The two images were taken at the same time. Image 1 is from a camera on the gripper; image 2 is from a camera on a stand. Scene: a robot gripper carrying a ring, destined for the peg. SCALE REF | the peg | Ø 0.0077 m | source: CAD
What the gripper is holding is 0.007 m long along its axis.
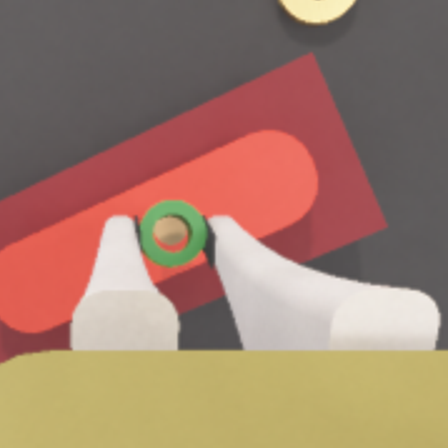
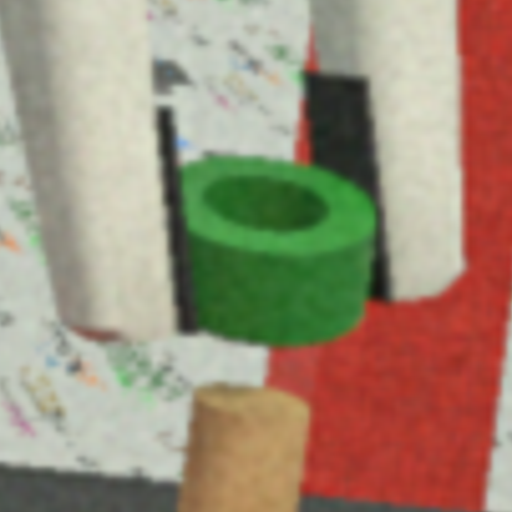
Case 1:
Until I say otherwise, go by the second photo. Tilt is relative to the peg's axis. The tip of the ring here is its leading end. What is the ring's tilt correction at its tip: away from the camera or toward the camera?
The tip needs 13° toward the camera.
